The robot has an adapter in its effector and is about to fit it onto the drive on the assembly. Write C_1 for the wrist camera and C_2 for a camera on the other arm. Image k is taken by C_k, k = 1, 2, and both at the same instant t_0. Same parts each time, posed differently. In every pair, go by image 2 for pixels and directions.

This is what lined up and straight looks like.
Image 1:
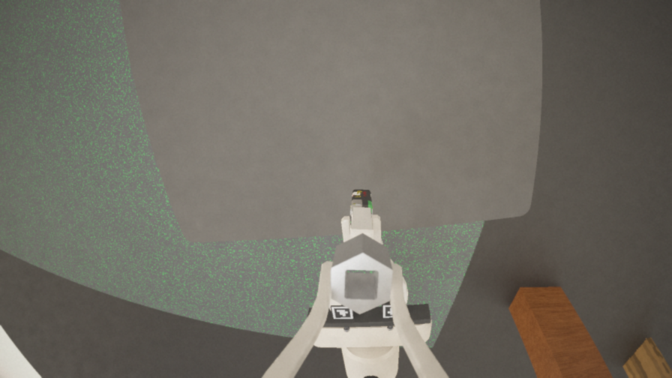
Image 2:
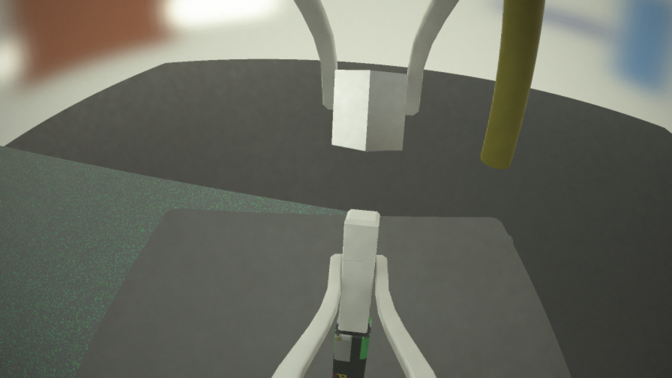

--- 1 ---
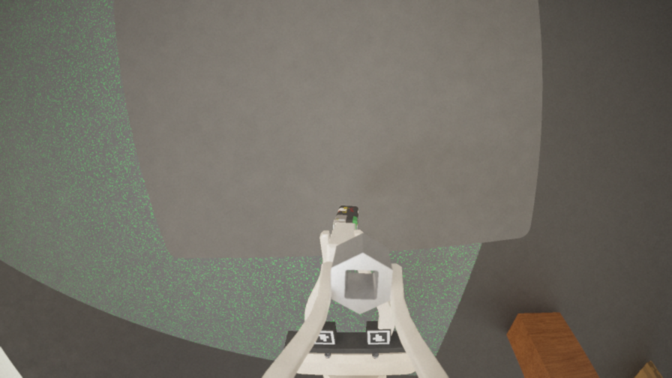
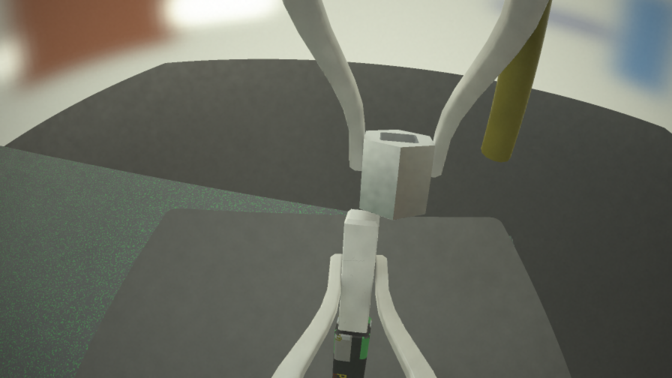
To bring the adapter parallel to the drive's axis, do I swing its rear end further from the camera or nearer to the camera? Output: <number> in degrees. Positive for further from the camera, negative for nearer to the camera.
4
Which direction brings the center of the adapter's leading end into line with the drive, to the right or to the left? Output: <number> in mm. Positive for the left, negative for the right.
10.5
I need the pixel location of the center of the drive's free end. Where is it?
[363, 215]
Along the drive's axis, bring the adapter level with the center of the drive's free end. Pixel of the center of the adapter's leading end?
[390, 216]
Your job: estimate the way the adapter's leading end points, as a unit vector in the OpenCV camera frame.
[-0.04, 0.92, 0.38]

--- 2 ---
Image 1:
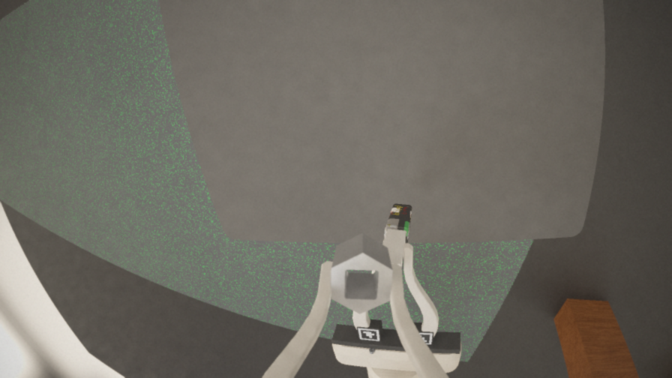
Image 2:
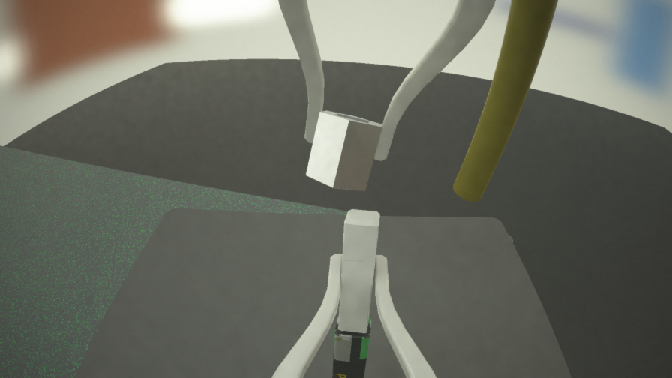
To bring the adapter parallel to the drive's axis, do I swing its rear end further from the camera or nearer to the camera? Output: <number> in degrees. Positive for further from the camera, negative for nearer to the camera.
-1
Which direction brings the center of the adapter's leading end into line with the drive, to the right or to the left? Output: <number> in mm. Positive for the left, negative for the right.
-10.7
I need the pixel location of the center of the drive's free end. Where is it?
[363, 215]
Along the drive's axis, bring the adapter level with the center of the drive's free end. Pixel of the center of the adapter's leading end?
[336, 202]
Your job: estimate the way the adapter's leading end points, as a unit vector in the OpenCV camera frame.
[-0.23, 0.93, 0.29]

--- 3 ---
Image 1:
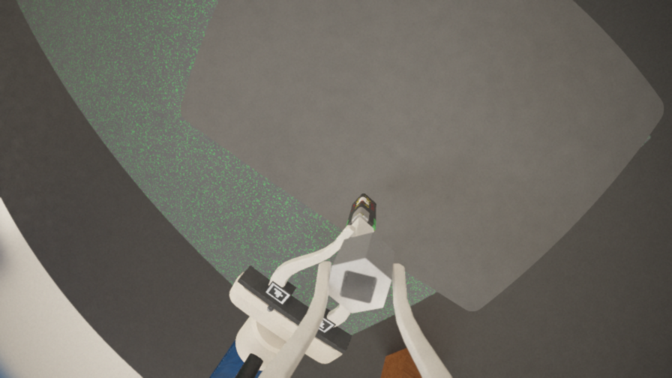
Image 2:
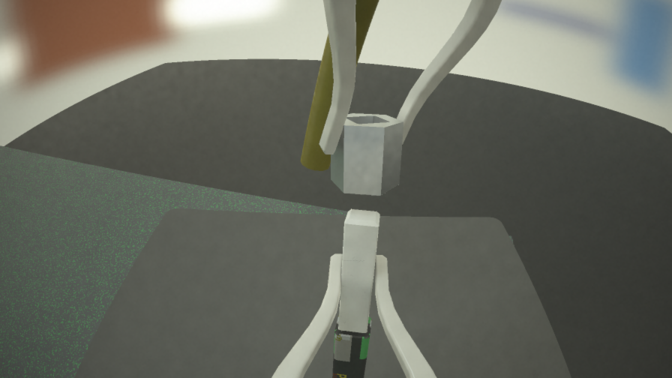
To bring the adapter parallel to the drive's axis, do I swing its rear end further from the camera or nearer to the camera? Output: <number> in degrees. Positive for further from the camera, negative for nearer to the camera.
6
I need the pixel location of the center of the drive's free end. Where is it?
[363, 215]
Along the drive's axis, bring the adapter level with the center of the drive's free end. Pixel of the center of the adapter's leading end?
[363, 205]
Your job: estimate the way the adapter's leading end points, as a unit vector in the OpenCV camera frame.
[-0.01, 0.91, 0.40]
